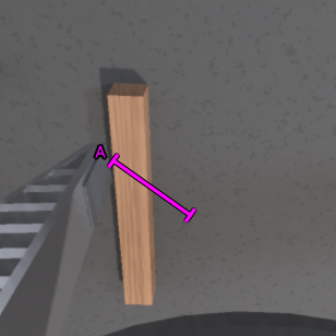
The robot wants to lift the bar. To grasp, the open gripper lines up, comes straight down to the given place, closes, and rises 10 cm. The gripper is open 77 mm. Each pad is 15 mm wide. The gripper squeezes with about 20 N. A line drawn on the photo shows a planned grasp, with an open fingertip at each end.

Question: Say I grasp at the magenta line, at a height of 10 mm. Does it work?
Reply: No.
